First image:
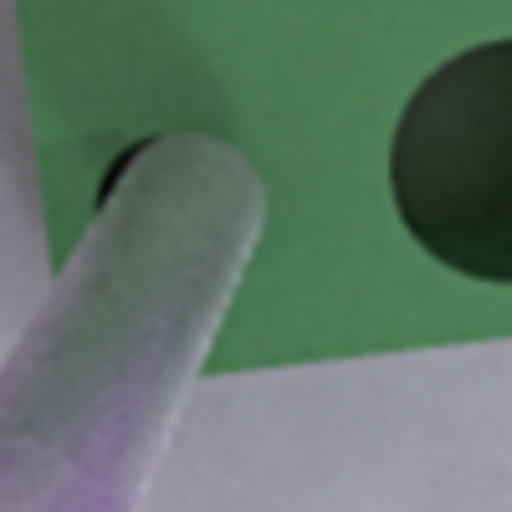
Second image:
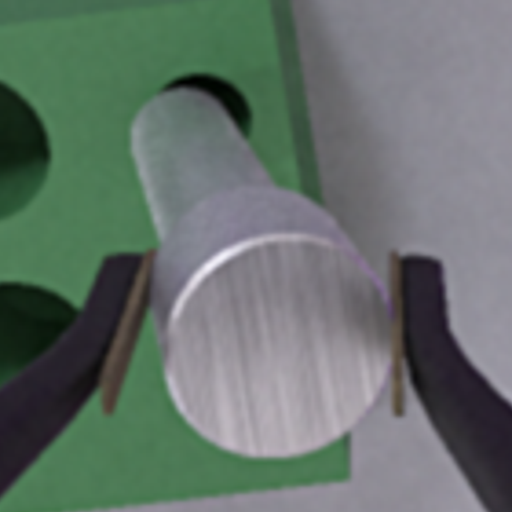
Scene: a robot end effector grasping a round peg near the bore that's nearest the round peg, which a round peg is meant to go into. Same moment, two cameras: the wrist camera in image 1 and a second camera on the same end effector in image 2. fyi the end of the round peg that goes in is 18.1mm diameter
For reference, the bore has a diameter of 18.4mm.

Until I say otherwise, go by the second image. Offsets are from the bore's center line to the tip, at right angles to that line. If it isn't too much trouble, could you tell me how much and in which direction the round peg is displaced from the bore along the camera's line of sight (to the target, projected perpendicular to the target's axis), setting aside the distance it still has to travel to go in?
2.3 mm away from the camera
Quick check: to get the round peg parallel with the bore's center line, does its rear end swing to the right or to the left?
left
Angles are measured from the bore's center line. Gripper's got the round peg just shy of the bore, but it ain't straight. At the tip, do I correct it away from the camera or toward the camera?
Toward
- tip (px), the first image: (193, 201)
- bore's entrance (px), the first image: (168, 206)
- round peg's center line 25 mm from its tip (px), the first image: (149, 282)
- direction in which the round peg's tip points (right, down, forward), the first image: [0.22, -0.40, 0.89]
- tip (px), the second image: (182, 138)
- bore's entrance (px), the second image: (201, 119)
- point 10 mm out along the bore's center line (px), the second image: (195, 143)
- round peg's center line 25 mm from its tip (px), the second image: (198, 171)
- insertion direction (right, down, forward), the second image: [-0.02, -0.37, 0.93]
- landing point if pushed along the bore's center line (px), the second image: (185, 127)
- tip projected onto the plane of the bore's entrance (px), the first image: (192, 195)
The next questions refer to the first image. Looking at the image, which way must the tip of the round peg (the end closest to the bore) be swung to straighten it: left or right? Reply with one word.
left
